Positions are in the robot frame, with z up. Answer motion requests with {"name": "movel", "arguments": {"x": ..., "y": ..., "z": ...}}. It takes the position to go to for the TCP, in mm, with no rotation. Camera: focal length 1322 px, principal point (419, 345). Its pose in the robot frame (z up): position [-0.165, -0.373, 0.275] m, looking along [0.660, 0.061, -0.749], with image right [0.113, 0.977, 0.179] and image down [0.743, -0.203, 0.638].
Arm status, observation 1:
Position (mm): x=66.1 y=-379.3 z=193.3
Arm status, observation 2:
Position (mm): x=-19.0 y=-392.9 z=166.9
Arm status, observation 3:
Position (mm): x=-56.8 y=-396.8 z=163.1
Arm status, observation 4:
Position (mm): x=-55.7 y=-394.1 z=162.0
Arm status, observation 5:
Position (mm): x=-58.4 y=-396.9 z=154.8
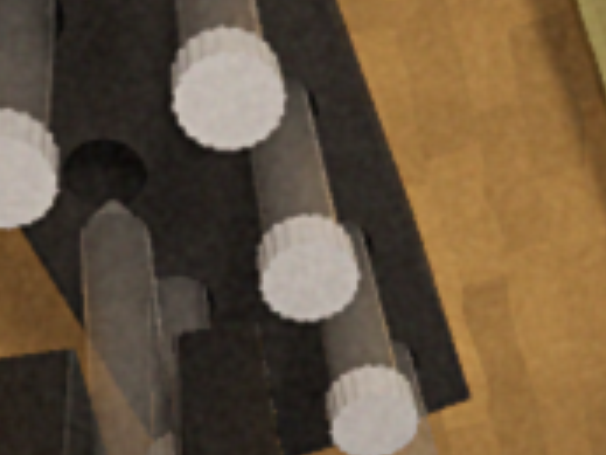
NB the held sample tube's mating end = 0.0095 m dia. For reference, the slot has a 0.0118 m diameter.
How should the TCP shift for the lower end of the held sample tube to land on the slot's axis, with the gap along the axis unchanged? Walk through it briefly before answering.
Now at x=-58.4 y=-396.9 z=154.8
Move by x=-4.2 y=0.1 z=0.0
x: -58.4 - 4.2 = -62.6
y: -396.9 + 0.1 = -396.8
z: 154.8 + 0.0 = 154.8
So: {"name": "movel", "arguments": {"x": -62.6, "y": -396.8, "z": 154.8}}
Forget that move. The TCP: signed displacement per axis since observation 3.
x=-1.6 y=-0.1 z=-8.3
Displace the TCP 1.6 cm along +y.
{"name": "movel", "arguments": {"x": -58.4, "y": -380.9, "z": 154.8}}
